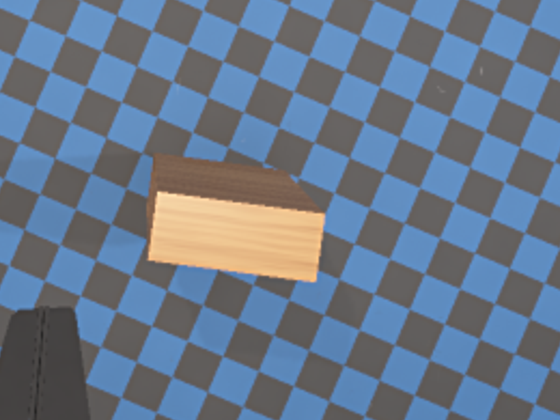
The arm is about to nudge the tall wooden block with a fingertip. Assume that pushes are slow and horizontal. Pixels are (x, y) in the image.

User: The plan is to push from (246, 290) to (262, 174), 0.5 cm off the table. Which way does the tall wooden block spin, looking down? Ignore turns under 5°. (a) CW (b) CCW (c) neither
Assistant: b

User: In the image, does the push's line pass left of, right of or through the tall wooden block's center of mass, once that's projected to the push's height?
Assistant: Right of it

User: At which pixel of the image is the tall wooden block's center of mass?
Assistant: (225, 209)

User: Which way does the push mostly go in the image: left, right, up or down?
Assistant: up
